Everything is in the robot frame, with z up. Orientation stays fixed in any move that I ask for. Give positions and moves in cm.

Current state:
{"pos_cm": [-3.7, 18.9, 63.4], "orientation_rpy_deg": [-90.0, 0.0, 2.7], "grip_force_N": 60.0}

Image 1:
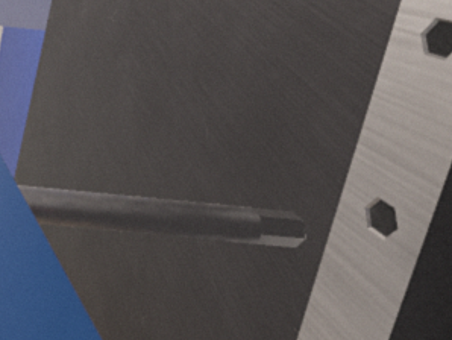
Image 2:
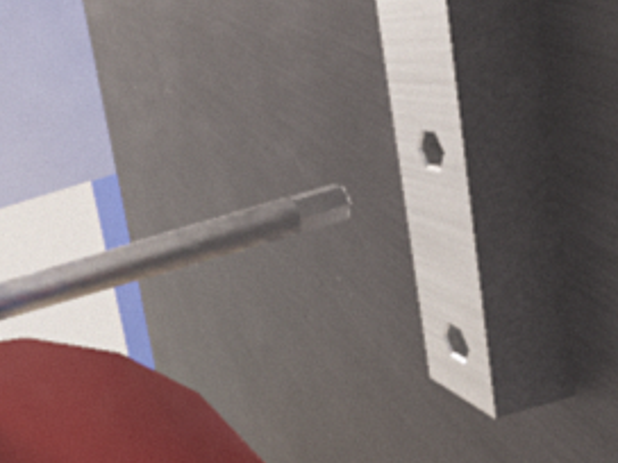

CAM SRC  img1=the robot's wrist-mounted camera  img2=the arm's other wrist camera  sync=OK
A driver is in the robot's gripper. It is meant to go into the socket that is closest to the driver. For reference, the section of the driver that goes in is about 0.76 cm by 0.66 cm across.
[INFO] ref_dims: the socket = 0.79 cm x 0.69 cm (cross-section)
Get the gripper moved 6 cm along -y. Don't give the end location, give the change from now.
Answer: [0.0, -6.0, 0.0]
